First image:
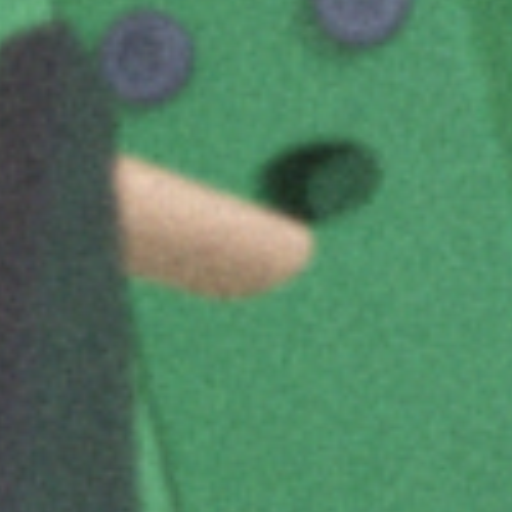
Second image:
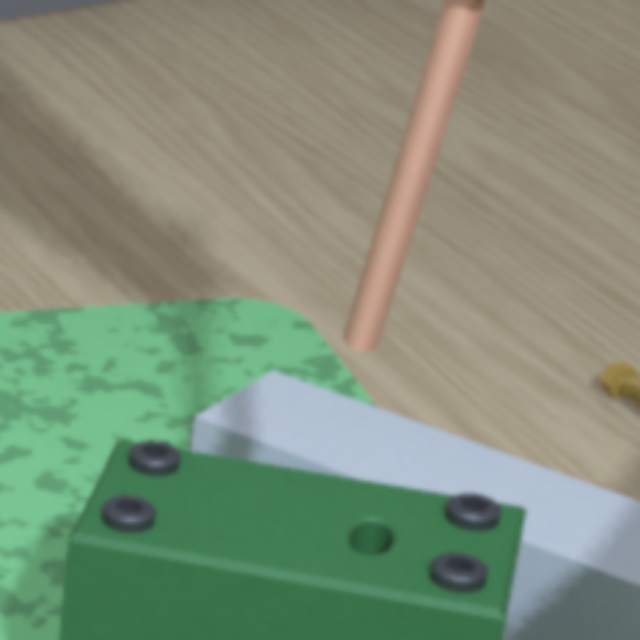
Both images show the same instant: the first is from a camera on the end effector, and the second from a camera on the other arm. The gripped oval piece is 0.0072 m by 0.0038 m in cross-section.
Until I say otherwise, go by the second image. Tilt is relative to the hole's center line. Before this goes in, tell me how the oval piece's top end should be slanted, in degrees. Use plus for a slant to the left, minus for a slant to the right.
+8°
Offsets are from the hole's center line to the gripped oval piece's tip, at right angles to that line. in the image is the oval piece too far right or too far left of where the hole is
too far left
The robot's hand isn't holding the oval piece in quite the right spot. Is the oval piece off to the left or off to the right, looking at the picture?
It's off to the left.
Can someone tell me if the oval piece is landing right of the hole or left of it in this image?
It's landing left of it.
